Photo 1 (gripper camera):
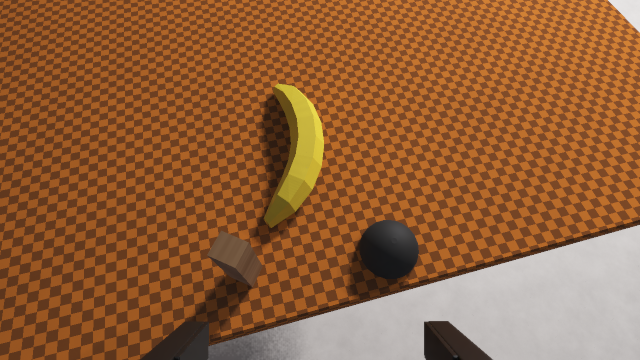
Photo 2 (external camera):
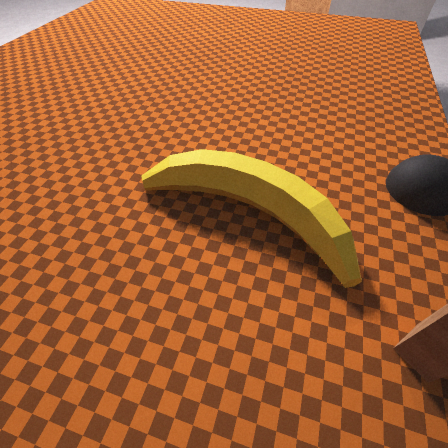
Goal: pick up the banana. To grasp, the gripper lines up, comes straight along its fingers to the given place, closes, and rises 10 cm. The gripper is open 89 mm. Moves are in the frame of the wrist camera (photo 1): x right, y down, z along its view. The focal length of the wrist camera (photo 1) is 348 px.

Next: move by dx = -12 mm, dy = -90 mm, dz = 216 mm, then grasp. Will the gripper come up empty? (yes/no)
no

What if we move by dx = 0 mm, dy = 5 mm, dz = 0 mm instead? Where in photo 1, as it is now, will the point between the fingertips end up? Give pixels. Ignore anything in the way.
(316, 351)

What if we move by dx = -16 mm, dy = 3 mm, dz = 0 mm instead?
(277, 346)

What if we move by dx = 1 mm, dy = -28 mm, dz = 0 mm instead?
(319, 271)

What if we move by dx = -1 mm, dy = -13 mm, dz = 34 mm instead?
(315, 284)

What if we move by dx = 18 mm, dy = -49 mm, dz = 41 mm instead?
(350, 211)

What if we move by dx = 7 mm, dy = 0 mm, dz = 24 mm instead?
(331, 316)
